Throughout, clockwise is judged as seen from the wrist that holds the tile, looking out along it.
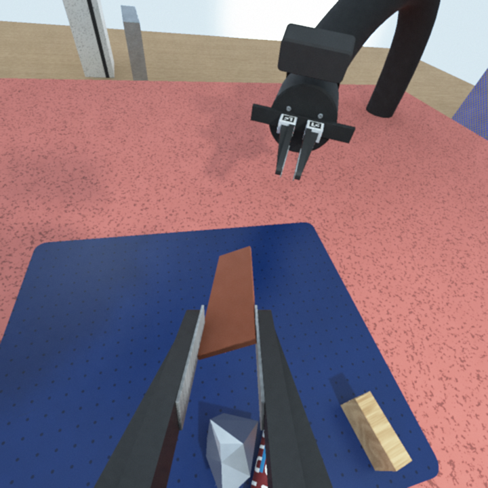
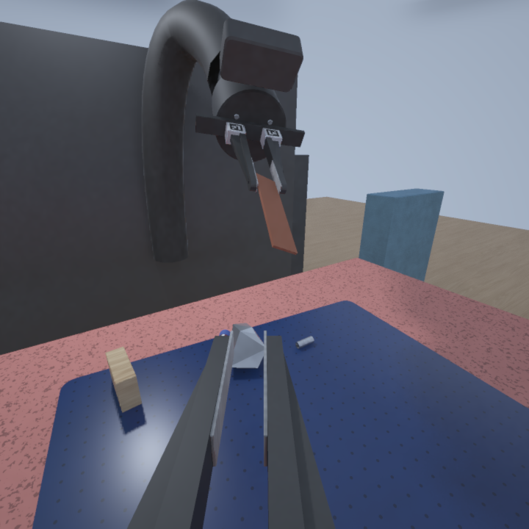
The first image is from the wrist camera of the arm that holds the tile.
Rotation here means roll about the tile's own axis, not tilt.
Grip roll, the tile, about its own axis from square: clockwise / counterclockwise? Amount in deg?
Counterclockwise, 19.6 degrees

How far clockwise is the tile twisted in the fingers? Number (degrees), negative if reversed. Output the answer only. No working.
-19.6
